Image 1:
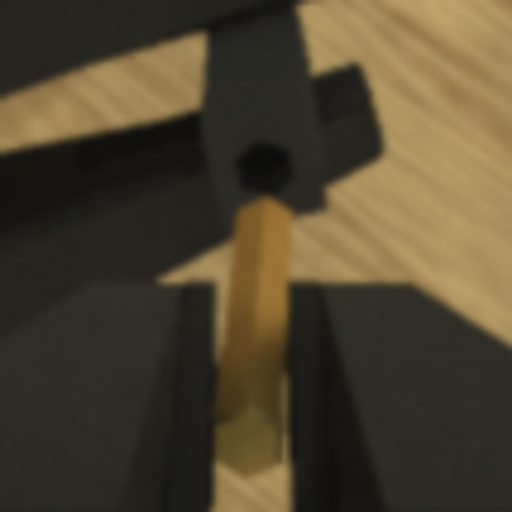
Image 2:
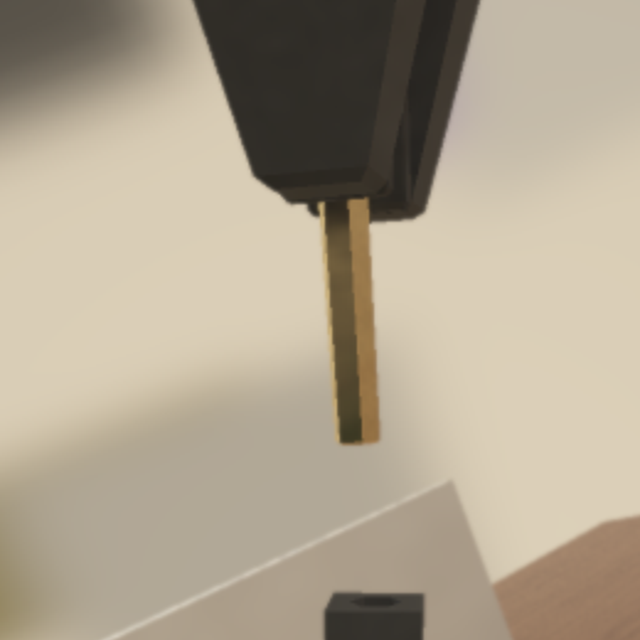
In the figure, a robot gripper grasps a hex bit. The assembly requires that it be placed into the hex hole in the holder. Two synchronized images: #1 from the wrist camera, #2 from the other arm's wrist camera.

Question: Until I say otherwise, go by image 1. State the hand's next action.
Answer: Swing the hex bit's tail end 2.3° right, pivoting on its tip. Roll it 13.9° counterclockwise, as seen from its tail end. Move the hex bit 1.4 mm away from the camera. Then push it straight in.
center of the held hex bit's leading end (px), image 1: (265, 224)
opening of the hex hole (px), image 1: (264, 169)
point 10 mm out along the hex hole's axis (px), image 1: (266, 219)
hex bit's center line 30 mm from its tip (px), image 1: (248, 429)
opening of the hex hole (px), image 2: (375, 601)
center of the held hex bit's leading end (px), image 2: (358, 443)
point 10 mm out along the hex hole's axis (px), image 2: (374, 493)
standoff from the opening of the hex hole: 14.3 mm
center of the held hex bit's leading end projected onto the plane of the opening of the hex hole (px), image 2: (361, 601)
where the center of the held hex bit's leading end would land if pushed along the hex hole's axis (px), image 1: (262, 152)
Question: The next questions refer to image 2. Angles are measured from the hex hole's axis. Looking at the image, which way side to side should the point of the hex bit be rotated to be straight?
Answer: Left
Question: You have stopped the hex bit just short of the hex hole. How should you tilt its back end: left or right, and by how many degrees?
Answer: Right, 2.4°
